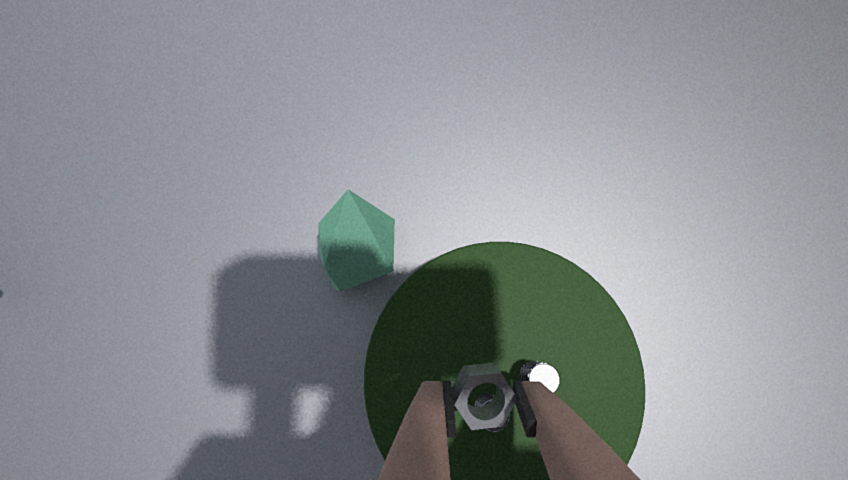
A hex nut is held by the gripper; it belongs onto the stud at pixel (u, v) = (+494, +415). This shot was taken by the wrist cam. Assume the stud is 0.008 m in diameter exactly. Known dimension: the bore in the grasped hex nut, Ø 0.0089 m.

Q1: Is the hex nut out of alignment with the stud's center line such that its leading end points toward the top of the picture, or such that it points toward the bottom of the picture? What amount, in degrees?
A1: 17° up
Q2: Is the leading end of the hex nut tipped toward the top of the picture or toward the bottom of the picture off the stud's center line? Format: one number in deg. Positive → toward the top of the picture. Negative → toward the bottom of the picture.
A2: 17
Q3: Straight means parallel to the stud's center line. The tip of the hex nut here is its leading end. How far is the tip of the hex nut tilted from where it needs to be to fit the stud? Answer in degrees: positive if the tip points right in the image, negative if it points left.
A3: -8°
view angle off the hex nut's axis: 27°
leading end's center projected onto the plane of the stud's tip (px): (476, 387)
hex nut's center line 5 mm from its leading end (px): (484, 398)
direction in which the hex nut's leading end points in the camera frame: [-0.14, -0.09, 0.99]
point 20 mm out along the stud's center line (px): (509, 432)
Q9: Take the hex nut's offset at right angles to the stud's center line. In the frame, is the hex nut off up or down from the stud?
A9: up
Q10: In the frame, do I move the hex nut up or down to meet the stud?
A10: down
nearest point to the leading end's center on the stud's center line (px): (497, 418)
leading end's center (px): (478, 389)
